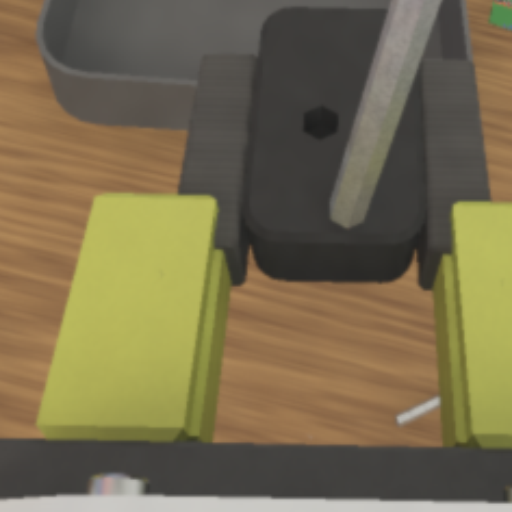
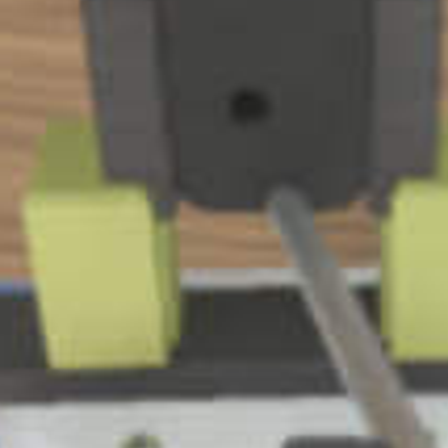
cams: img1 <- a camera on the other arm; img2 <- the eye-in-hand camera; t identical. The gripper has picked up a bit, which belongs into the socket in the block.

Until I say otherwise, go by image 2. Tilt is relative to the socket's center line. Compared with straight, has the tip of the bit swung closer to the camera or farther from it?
farther
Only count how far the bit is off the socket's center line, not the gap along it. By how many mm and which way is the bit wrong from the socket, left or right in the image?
4 mm right
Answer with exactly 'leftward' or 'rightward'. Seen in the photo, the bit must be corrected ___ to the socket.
leftward
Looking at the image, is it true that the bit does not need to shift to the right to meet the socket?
Yes
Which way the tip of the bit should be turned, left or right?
It should be turned to the right.
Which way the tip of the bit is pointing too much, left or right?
It points too much to the left.
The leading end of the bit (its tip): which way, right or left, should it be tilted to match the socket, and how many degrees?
Right, 9°
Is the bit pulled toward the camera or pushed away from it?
pushed
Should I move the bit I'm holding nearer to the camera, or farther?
I should move it nearer.
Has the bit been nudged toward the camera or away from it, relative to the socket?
Away from it
